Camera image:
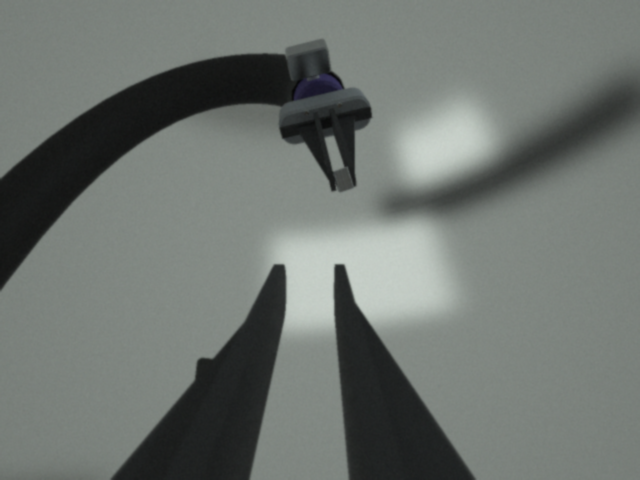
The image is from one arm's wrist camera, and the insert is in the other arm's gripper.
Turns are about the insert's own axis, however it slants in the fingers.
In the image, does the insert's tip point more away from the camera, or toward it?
toward

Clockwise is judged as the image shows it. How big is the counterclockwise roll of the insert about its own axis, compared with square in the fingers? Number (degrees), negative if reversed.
6

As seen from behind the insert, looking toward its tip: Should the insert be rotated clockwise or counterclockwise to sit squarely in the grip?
counterclockwise

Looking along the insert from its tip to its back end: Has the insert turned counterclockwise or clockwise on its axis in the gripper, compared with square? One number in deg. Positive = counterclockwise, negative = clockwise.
6
